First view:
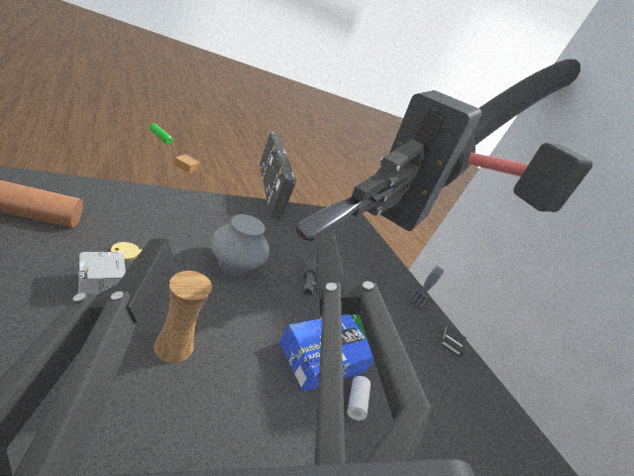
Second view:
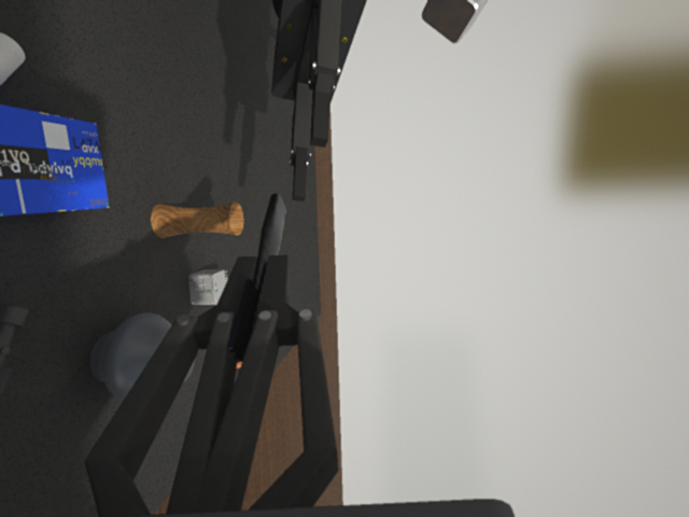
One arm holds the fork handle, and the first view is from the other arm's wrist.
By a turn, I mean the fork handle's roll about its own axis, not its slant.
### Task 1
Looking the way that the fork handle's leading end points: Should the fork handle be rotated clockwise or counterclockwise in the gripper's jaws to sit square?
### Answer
Clockwise
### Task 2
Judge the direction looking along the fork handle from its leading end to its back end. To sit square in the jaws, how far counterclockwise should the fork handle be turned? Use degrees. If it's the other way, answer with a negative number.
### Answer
15
